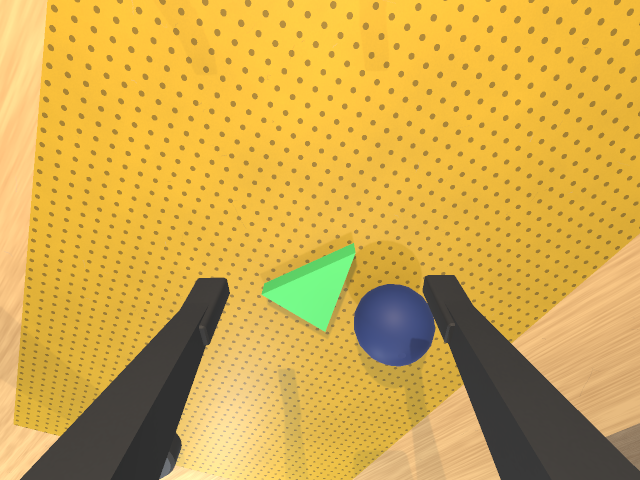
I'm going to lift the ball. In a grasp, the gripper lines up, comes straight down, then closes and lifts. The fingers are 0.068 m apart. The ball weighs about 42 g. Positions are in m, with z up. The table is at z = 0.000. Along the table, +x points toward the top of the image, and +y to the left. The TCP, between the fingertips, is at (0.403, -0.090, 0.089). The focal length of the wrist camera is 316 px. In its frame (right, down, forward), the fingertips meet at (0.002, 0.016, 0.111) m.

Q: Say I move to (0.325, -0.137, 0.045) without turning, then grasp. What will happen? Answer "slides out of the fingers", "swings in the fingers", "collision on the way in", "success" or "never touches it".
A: slides out of the fingers

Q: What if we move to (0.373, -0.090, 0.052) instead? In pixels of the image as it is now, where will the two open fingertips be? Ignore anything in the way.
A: (255, 286) and (391, 284)
